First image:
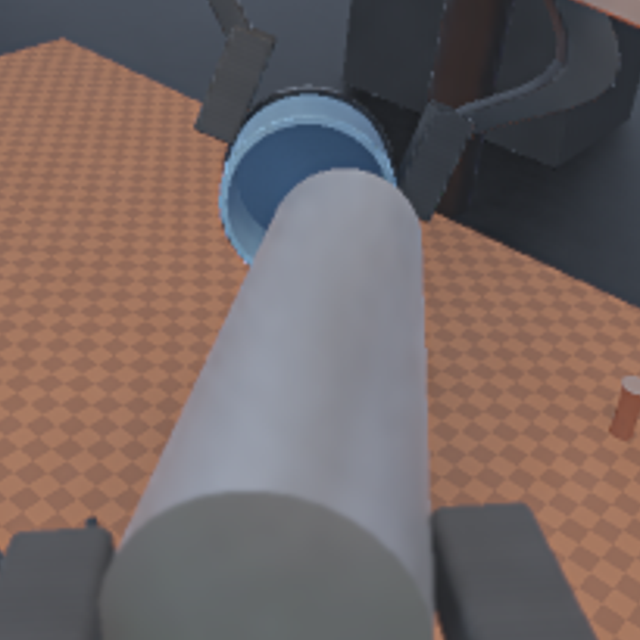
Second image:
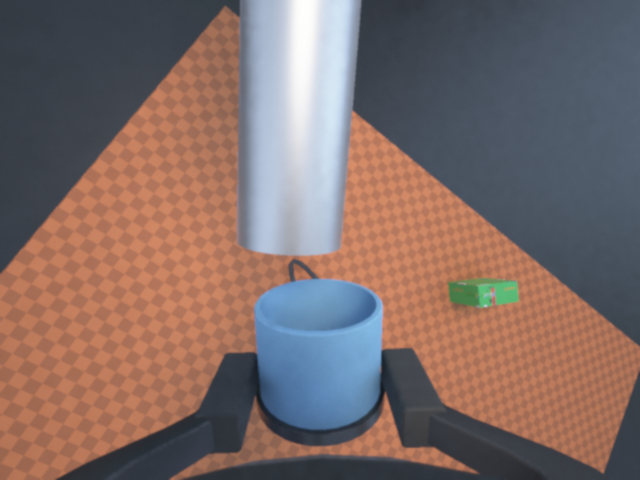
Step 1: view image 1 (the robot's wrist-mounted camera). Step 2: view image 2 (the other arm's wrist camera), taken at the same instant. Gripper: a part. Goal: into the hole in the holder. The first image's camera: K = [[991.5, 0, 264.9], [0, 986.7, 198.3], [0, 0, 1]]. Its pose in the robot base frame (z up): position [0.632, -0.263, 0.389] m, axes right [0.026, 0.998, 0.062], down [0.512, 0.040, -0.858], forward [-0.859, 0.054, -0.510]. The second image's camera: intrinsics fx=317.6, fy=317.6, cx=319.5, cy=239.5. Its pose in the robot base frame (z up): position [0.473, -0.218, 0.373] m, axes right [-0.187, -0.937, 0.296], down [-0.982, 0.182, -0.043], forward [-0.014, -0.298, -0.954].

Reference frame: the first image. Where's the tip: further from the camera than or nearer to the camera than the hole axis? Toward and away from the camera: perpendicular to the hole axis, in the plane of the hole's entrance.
further

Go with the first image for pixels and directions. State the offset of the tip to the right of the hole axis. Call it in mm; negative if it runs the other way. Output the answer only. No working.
7.1

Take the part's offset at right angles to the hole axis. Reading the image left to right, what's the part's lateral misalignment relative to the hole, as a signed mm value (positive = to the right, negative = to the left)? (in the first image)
+7.1 mm

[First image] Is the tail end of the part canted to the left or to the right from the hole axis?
left

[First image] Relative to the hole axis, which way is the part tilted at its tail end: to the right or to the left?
left
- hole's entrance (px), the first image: x=308, y=203
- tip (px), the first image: x=345, y=242
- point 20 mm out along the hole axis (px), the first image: x=307, y=231
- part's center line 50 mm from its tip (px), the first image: x=323, y=347
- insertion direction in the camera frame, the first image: [0.04, -0.26, 0.97]
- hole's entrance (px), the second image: x=318, y=301
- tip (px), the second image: x=289, y=242
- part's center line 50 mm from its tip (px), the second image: x=299, y=49
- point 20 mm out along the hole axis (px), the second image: x=316, y=236
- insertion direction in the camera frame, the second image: [0.02, 0.97, 0.24]
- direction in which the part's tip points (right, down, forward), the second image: [-0.07, 0.98, 0.20]
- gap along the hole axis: 18.4 mm
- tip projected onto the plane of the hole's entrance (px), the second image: x=292, y=302
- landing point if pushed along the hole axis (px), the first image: x=342, y=215
